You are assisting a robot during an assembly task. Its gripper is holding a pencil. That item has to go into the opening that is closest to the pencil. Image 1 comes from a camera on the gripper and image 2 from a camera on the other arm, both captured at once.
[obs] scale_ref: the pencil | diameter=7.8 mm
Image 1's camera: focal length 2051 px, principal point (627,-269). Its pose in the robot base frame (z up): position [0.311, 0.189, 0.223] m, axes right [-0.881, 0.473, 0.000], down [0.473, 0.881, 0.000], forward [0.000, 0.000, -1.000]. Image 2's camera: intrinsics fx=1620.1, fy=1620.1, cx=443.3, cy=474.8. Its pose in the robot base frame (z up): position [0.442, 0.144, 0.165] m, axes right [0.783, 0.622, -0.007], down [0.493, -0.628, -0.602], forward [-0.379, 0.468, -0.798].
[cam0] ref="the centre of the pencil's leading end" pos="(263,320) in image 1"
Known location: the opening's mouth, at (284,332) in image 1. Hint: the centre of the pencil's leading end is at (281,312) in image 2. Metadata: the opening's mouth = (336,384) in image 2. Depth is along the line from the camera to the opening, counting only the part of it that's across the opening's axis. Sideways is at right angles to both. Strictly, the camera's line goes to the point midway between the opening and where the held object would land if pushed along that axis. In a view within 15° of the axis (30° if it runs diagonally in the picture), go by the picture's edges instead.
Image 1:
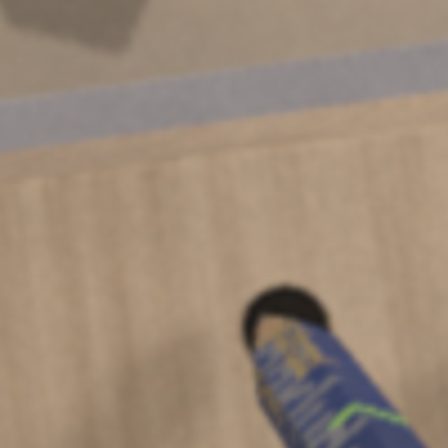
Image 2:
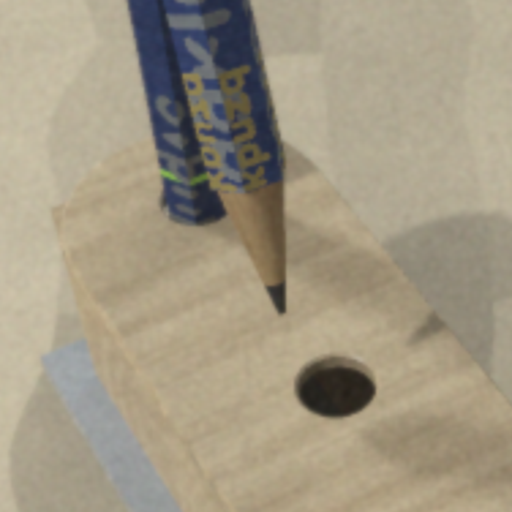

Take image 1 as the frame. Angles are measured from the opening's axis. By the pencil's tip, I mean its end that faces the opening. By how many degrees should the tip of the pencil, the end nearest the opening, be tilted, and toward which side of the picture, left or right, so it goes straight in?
17° to the right

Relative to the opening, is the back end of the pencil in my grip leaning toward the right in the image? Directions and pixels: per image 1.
Yes

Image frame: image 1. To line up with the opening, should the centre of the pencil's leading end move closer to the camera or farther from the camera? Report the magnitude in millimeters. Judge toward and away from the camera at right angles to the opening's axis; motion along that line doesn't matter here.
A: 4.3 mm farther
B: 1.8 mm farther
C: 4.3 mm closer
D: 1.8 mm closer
A

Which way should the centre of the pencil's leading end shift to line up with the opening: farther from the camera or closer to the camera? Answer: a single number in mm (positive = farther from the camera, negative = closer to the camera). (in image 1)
4.3
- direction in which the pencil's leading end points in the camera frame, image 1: [-0.35, 0.01, 0.94]
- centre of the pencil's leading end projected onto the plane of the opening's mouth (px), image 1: (288,279)
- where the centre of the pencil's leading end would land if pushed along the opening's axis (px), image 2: (292,396)
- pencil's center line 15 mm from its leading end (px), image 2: (248,171)
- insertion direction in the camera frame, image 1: [0.00, 0.00, 1.00]
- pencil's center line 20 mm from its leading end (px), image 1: (310,388)

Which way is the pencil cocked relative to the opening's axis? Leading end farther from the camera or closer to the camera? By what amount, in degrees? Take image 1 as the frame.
11 degrees farther
